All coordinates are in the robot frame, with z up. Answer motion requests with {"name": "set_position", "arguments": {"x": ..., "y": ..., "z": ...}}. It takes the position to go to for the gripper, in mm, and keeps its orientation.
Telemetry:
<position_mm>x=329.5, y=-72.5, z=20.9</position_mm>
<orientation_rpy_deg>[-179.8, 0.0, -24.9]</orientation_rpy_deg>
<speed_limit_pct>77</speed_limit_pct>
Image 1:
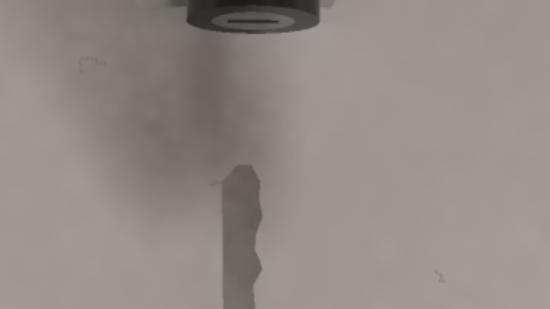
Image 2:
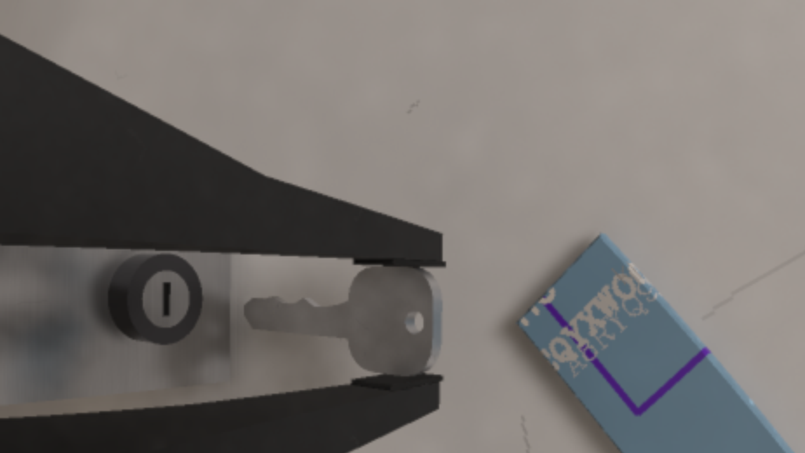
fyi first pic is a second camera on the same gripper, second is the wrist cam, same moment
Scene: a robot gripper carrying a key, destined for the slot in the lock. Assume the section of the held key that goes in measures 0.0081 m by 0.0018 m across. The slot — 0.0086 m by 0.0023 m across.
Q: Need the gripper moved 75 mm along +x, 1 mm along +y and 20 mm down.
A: {"name": "set_position", "arguments": {"x": 404.5, "y": -71.5, "z": 0.9}}
